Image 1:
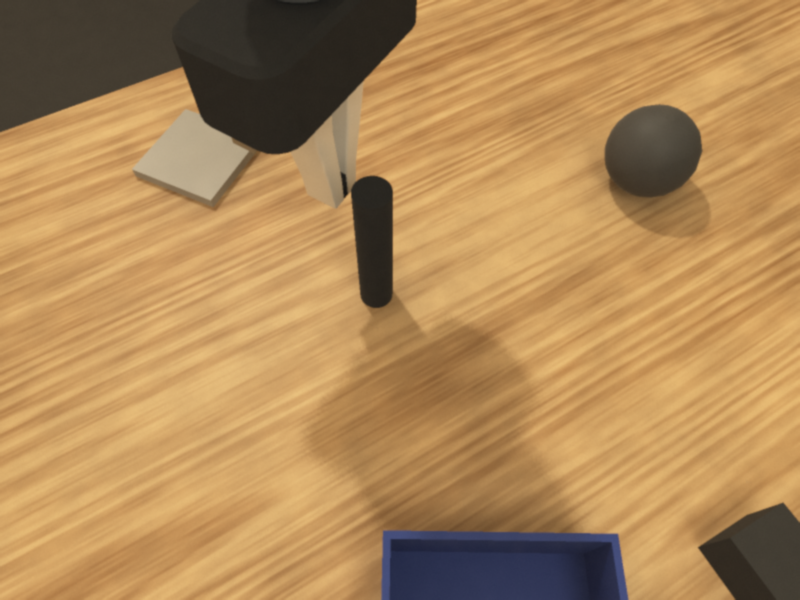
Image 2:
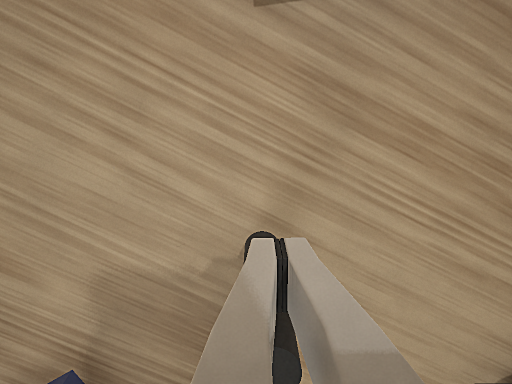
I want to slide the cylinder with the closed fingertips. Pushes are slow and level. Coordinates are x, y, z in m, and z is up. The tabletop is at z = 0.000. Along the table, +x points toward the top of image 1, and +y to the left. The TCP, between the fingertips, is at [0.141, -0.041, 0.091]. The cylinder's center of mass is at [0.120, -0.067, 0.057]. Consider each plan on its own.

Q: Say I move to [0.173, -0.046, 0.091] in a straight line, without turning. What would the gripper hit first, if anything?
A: Nothing

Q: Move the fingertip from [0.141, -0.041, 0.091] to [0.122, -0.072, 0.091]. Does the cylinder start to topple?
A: Yes

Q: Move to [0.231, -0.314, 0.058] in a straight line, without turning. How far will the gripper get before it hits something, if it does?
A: About 0.018 m

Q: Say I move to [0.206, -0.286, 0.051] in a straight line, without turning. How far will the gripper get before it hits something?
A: About 0.016 m
